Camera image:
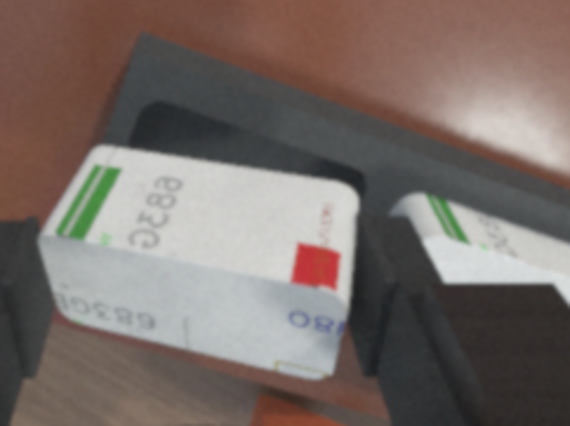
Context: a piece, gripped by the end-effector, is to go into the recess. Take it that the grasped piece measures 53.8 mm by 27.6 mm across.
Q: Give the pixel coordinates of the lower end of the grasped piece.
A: (216, 212)
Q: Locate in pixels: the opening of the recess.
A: (238, 186)
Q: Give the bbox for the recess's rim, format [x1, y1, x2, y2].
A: [107, 94, 377, 264]
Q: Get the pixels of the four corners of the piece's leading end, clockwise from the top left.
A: (86, 142), (362, 184), (341, 279), (105, 232)
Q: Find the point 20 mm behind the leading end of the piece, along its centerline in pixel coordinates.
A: (190, 289)
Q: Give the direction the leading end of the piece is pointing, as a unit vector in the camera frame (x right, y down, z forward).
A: [0.29, -0.65, 0.70]
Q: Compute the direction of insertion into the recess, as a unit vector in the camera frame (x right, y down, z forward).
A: [0.05, -0.54, 0.84]
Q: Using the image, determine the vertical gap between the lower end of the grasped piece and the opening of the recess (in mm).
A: 15.4 mm
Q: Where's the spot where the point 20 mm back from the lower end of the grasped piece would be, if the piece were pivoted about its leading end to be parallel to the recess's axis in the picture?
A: (216, 280)
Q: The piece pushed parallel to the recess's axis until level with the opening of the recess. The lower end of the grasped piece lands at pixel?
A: (216, 171)
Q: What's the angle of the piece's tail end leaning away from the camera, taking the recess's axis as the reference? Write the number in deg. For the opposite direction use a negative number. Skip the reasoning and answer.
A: +9
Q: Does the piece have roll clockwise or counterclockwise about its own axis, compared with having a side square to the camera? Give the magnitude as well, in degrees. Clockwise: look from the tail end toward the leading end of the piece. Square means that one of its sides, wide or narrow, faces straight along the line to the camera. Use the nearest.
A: counterclockwise, 13°
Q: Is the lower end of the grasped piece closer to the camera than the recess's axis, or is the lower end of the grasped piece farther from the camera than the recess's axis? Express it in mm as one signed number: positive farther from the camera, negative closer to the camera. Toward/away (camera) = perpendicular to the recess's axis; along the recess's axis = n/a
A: -4.5
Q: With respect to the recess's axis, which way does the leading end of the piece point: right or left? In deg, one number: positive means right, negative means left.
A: +14
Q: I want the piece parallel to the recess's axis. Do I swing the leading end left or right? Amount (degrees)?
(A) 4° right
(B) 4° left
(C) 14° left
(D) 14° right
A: C
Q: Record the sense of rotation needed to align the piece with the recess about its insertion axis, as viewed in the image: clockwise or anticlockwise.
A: clockwise
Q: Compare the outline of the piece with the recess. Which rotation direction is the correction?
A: Clockwise
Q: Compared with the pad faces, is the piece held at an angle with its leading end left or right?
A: right
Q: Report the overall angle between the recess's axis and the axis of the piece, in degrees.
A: 17°
